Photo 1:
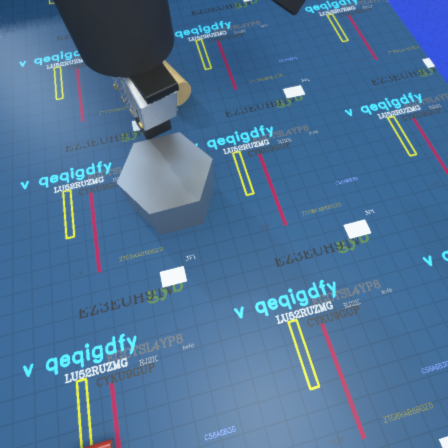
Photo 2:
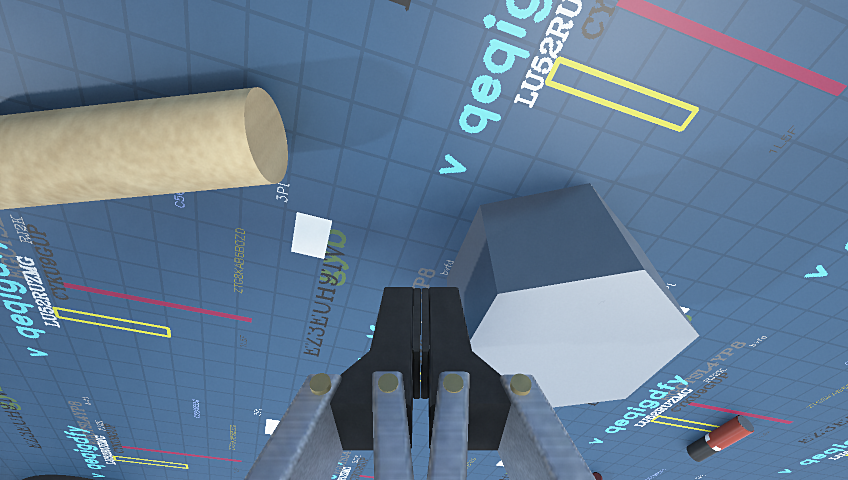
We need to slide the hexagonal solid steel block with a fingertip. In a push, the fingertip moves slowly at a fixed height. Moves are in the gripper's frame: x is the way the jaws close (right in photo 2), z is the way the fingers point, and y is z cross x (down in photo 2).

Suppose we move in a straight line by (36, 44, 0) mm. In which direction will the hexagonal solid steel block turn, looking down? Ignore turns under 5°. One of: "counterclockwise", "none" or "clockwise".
counterclockwise

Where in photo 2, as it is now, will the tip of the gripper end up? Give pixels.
(514, 390)

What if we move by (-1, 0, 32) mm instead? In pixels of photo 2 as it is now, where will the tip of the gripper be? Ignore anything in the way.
(419, 246)

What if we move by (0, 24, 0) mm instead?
(420, 358)

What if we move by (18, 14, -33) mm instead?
(488, 444)
